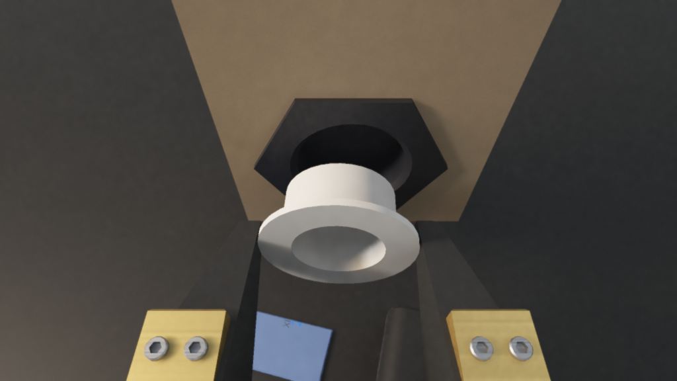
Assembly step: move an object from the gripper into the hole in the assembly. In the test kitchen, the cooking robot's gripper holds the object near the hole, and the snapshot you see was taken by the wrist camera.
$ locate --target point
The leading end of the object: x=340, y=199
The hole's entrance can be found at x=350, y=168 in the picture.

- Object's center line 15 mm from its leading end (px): x=338, y=240
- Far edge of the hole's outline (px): x=350, y=200
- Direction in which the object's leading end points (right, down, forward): [0.04, -0.80, 0.60]
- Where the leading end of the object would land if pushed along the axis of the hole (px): x=340, y=177
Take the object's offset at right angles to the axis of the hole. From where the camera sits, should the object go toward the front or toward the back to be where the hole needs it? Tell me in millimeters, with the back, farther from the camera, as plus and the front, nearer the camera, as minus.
-4.3 mm
